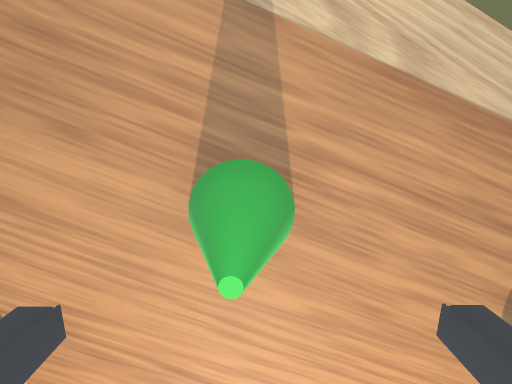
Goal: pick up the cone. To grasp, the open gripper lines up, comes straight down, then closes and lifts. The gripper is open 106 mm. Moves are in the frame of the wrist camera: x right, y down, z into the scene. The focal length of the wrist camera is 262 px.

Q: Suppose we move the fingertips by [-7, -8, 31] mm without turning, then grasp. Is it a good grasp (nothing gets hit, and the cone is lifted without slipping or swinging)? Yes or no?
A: Yes

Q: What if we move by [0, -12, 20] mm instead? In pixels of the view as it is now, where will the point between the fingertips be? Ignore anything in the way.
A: [253, 259]

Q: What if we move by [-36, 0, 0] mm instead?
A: [126, 320]

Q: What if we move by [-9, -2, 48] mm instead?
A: [234, 265]

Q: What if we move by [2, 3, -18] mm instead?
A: [260, 375]
